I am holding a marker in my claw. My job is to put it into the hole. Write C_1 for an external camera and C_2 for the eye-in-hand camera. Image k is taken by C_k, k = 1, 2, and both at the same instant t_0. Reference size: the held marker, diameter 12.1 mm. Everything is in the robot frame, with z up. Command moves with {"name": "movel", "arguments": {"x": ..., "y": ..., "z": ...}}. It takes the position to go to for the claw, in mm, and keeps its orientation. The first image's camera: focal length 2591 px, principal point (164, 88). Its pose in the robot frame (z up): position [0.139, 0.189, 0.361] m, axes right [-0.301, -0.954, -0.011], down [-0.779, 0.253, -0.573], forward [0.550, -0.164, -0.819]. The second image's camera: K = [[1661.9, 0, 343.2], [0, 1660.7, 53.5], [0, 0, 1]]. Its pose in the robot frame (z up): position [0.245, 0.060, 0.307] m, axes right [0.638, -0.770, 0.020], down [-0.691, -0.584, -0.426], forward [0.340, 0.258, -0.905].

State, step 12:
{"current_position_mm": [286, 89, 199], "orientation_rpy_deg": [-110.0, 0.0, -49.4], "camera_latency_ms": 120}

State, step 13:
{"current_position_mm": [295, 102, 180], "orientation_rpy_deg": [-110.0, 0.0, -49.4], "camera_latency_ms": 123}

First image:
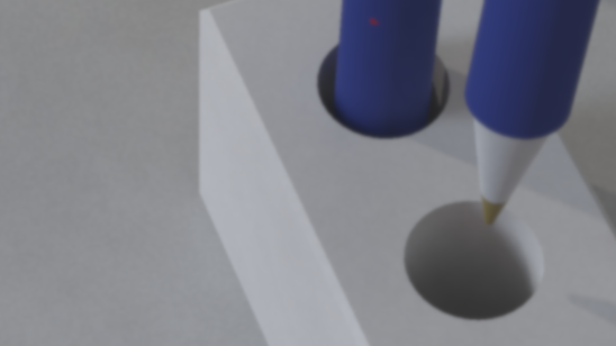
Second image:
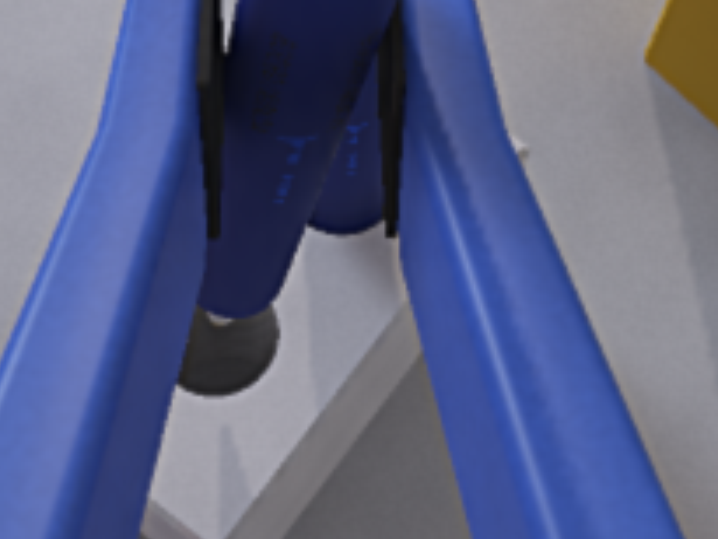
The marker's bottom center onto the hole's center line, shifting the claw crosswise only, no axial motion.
{"name": "movel", "arguments": {"x": 295, "y": 103, "z": 180}}
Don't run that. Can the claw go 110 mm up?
{"name": "movel", "arguments": {"x": 295, "y": 102, "z": 290}}
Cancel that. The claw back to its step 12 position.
{"name": "movel", "arguments": {"x": 286, "y": 89, "z": 199}}
